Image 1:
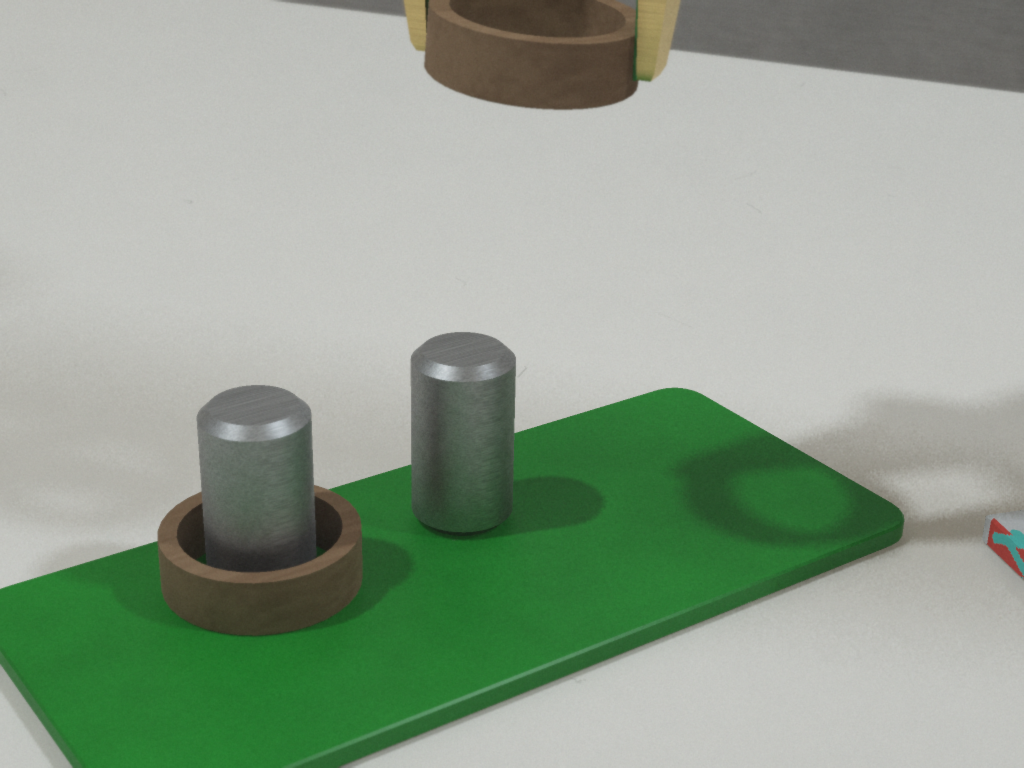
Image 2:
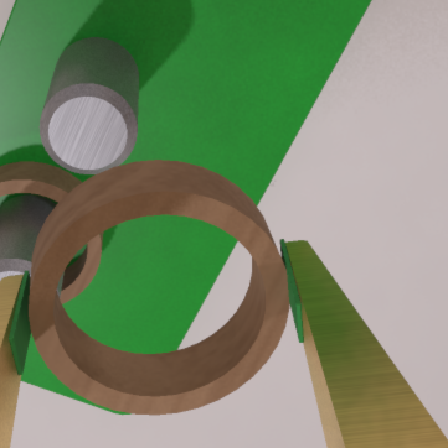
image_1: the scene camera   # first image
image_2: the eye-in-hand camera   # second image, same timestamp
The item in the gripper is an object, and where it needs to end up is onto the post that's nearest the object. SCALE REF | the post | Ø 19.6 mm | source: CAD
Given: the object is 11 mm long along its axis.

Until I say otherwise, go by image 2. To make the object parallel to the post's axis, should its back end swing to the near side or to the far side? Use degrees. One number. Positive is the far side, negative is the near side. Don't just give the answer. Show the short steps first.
Leading end at (154, 271)
10 mm back along its center line: (160, 307)
If it were straight, that would be at (154, 308)
The difference has a component of 1.3 px to the near side
At about 6.1 px/mm, that's 1.3 / 6.1 = 0.2 mm
Its back end leans asin(0.2 / 10) = 1° that way, so its leading end points to the far side
Final answer: 1
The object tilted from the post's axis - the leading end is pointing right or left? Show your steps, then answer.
Leading end at (154, 271)
10 mm back along its center line: (160, 307)
If it were straight, that would be at (154, 308)
The difference has a component of 5.8 px right
At about 7.22 px/mm, that's 5.8 / 7.22 = 0.8 mm
Its back end leans asin(0.8 / 10) = 5° that way, so its leading end points left
Final answer: left
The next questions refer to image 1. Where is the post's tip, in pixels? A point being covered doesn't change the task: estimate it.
(463, 349)
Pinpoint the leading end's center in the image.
(531, 74)
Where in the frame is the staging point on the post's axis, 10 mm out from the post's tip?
(464, 299)
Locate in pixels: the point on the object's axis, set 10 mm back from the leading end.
(537, 16)
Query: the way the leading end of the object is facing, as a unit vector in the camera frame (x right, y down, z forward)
[-0.10, 0.88, 0.46]
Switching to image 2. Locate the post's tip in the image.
(87, 133)
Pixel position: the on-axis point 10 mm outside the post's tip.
(84, 153)
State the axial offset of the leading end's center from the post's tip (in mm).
54.0 mm
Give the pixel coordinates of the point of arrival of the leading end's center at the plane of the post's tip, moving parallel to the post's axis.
(153, 134)
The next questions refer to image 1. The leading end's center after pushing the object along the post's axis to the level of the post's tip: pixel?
(523, 366)
